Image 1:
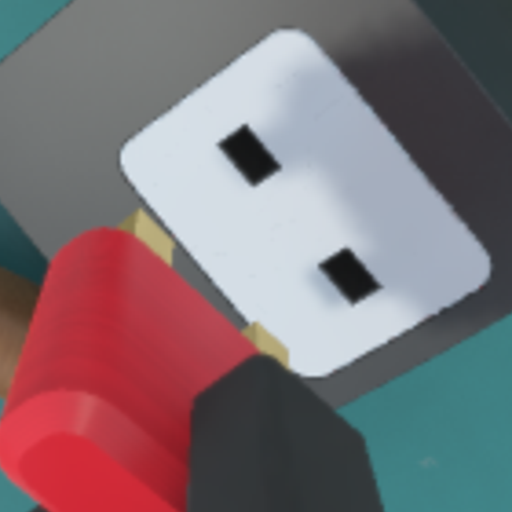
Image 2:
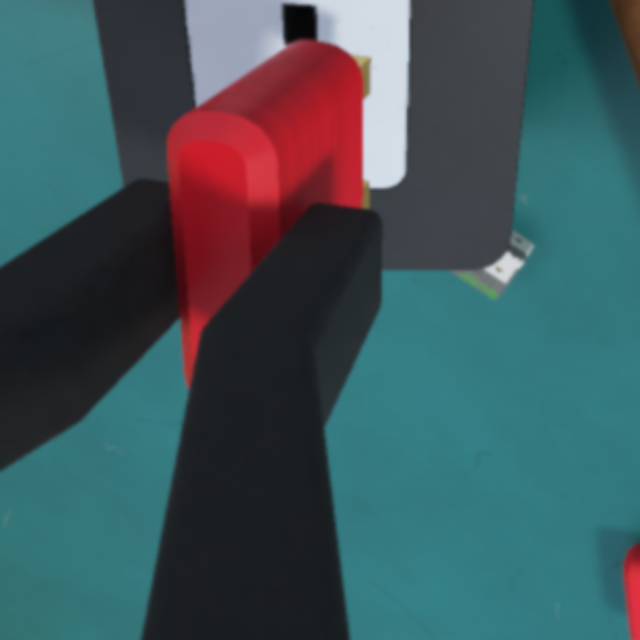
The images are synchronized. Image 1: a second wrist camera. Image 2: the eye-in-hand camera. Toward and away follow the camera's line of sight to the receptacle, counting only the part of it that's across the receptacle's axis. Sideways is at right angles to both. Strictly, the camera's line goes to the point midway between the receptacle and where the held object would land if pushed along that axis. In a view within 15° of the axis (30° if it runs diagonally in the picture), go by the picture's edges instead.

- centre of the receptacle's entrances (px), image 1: (299, 217)
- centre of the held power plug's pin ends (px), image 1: (204, 288)
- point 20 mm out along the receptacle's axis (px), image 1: (256, 288)
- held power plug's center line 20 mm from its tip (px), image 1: (200, 371)
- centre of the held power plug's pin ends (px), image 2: (359, 135)
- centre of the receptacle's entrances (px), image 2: (302, 82)
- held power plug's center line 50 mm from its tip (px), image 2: (231, 272)
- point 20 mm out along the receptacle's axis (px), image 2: (291, 143)
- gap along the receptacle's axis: 13.7 mm
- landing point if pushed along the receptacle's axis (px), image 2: (363, 95)
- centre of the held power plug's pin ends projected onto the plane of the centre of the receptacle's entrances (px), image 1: (237, 241)
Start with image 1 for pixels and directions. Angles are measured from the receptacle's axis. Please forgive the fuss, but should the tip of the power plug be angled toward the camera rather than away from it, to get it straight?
Yes
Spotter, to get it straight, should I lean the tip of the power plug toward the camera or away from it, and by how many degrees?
Toward the camera, 11°
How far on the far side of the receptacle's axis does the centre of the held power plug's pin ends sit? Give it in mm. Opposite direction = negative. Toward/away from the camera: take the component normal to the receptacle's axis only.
8.9
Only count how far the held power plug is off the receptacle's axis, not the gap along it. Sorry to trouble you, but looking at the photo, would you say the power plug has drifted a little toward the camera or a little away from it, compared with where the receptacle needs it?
away
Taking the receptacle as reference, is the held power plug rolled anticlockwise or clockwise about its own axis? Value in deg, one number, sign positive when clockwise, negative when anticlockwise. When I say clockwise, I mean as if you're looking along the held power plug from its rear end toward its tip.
-1
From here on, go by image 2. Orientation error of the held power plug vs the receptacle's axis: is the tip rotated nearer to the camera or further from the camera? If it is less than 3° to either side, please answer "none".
further
